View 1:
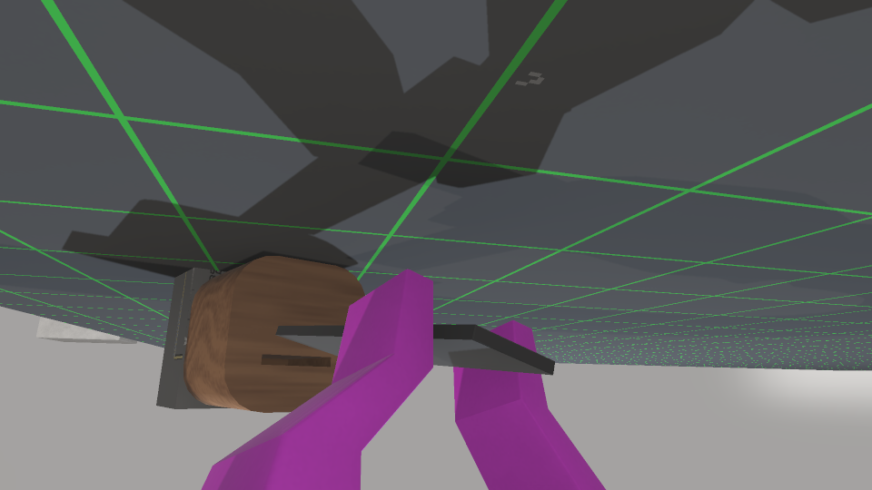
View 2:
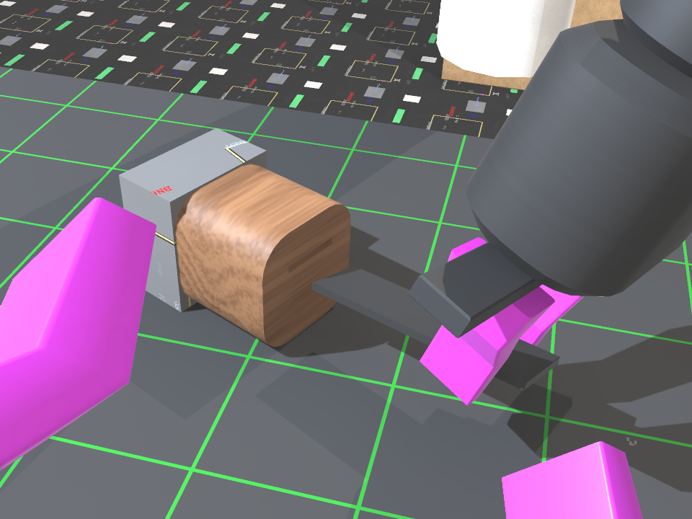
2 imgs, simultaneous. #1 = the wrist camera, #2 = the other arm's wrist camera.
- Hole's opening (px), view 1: (297, 360)
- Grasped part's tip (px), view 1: (310, 342)
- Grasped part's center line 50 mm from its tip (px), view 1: (422, 347)
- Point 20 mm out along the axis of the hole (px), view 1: (331, 359)
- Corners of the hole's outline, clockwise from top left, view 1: (262, 354), (331, 357), (330, 366), (261, 364)
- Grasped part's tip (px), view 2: (333, 277)
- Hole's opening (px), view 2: (310, 255)
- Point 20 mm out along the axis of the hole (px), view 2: (358, 279)
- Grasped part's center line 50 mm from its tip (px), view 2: (463, 337)
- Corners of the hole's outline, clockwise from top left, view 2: (288, 266), (332, 237), (331, 244), (288, 274)
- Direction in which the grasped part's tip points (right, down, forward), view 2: [-0.78, -0.34, 0.53]
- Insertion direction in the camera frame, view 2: [-0.78, -0.39, 0.48]
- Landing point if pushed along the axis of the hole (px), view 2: (312, 266)
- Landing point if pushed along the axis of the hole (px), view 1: (296, 343)
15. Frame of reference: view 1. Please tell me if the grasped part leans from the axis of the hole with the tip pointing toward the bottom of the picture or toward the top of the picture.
Up
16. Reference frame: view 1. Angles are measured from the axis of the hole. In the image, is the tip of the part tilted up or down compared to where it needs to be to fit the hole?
up
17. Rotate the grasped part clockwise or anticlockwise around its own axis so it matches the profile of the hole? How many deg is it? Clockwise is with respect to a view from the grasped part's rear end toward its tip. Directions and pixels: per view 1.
Anticlockwise, 14 degrees
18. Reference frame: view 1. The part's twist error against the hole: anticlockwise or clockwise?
The twist error is clockwise.
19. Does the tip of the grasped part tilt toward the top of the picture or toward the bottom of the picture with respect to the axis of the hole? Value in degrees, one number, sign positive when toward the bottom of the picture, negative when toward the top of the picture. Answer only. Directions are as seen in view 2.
2
